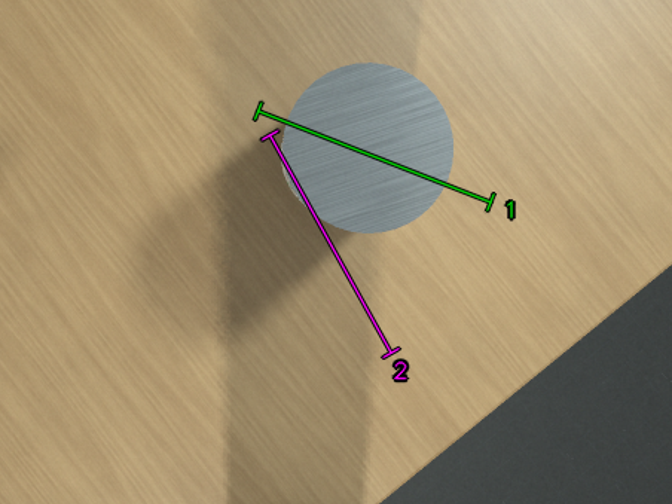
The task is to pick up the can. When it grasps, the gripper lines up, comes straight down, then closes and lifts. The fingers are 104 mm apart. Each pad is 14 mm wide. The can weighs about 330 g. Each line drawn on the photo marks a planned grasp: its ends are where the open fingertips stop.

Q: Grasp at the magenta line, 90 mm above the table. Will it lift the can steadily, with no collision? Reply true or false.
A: false
